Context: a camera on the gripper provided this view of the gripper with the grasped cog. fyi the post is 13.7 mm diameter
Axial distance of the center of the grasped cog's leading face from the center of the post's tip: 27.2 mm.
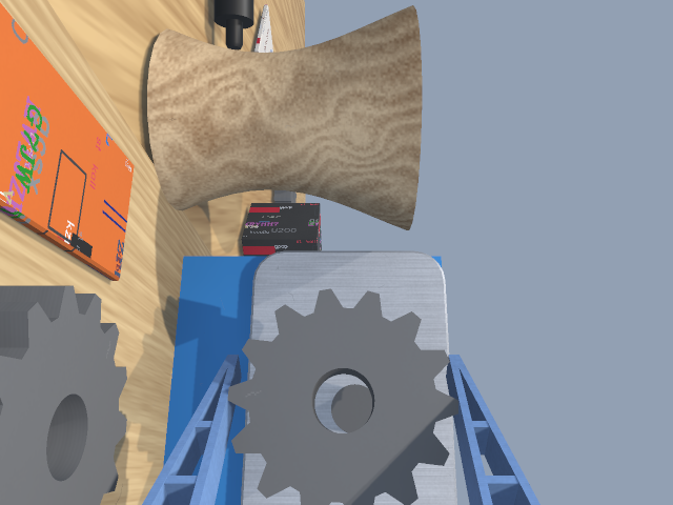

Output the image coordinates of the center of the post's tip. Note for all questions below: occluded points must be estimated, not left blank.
[354, 408]
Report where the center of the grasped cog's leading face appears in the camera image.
[343, 403]
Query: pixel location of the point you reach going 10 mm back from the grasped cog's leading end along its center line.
[343, 401]
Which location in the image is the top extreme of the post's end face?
[354, 384]
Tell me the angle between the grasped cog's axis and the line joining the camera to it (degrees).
3°
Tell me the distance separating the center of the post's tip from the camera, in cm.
16.8 cm
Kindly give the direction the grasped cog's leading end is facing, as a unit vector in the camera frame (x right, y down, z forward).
[0.00, 0.31, 0.95]
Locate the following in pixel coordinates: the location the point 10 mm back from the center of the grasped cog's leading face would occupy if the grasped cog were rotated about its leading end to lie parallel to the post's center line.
[343, 401]
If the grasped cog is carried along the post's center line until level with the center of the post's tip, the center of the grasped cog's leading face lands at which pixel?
[344, 408]
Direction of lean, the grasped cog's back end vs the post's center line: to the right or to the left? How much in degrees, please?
0°
